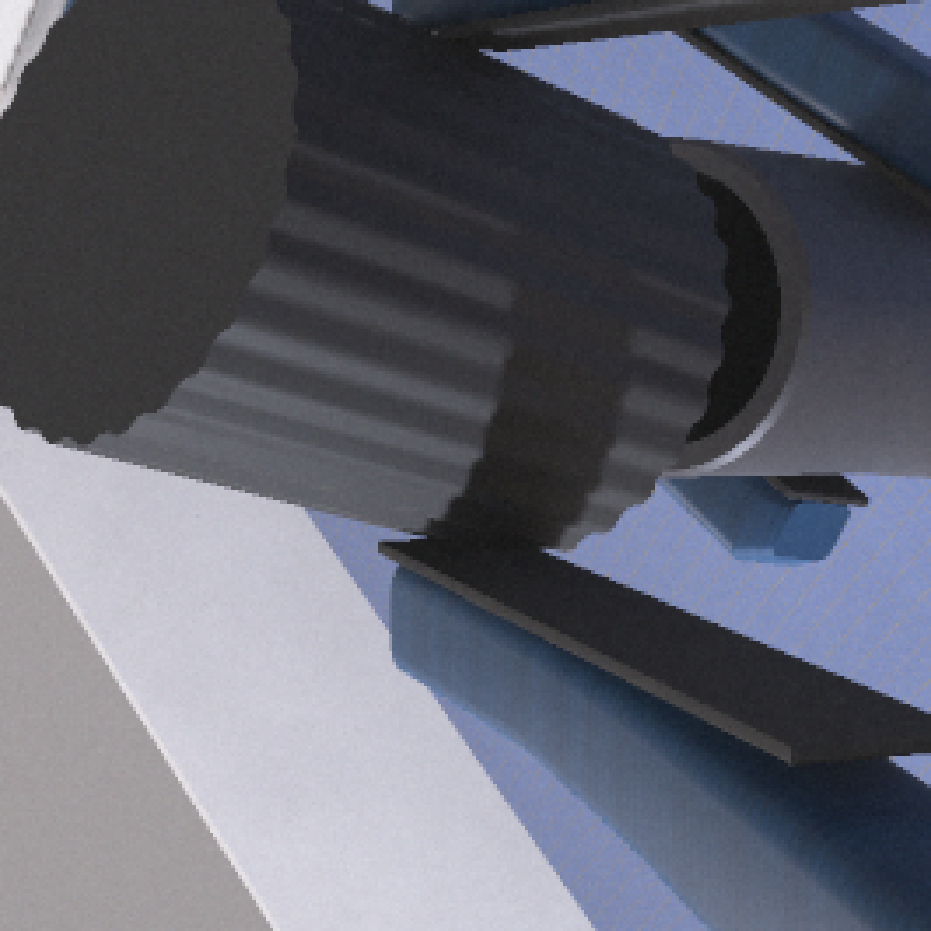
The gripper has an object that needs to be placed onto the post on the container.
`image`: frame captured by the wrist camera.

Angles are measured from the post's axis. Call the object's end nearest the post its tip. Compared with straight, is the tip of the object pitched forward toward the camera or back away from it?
The tip is pitched forward toward the camera.

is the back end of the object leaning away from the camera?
yes

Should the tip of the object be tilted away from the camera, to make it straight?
Yes

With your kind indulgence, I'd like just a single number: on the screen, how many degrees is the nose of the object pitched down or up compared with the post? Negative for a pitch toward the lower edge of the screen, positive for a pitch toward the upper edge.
-11°

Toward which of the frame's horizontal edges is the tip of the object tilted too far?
Toward the bottom edge

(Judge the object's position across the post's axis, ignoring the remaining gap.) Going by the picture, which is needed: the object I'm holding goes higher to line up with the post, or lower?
higher

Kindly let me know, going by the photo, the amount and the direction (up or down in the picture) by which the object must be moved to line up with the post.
Up, 1.7 mm
